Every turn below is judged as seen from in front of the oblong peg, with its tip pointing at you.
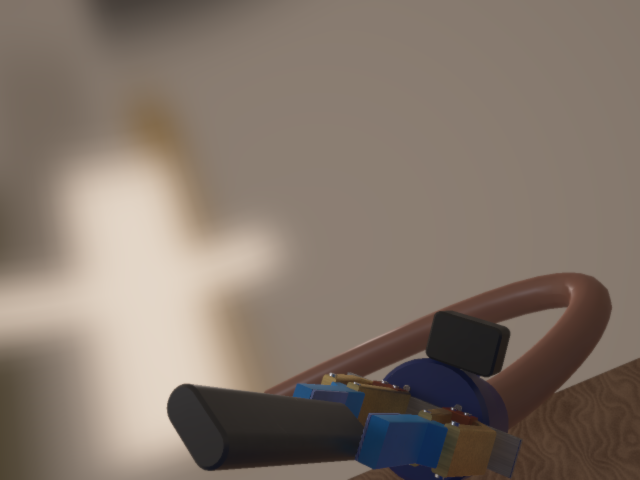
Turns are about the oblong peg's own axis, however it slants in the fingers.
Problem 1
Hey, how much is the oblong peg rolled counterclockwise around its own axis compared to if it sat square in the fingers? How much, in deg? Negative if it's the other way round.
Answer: -27

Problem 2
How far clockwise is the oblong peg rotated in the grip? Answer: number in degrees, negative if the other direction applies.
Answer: 27
